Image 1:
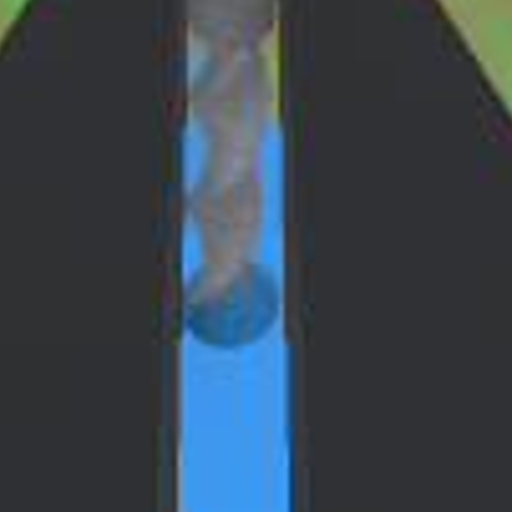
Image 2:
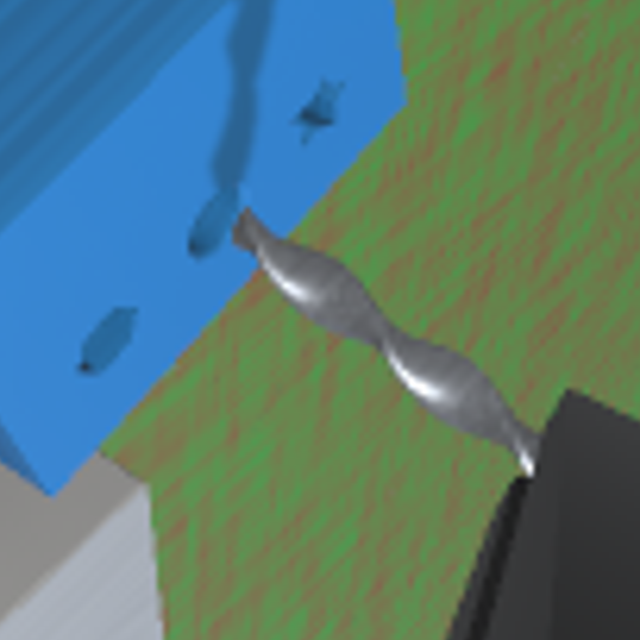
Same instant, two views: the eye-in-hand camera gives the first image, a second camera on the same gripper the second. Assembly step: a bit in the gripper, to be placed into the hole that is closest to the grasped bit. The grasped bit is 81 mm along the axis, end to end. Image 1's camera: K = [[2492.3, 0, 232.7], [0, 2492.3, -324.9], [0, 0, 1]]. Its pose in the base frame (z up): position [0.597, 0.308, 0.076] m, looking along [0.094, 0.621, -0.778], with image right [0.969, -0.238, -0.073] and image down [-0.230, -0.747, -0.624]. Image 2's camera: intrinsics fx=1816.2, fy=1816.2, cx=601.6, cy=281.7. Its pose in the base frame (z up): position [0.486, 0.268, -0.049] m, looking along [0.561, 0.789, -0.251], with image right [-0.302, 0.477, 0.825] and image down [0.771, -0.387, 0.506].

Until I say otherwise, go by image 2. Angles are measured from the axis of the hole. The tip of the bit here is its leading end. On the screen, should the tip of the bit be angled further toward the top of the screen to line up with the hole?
No
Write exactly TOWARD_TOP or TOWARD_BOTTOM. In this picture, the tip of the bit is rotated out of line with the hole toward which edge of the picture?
TOWARD_TOP
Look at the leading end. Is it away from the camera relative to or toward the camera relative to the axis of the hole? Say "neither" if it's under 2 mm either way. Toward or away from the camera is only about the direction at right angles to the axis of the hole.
neither
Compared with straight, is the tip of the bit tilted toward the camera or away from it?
The tip is tilted 4° toward the camera.
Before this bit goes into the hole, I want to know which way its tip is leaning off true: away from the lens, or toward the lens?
Toward the lens
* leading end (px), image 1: (218, 281)
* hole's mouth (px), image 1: (227, 299)
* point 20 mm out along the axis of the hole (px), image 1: (210, 198)
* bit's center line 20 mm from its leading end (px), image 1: (223, 172)
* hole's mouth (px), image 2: (218, 221)
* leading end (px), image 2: (242, 227)
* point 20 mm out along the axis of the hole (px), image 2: (362, 314)
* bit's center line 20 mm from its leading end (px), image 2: (382, 334)
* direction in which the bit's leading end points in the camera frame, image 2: [-0.79, -0.58, 0.19]
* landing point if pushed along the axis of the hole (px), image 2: (222, 215)
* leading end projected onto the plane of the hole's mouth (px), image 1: (220, 294)
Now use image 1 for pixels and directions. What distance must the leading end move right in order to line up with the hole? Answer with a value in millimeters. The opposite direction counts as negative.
1
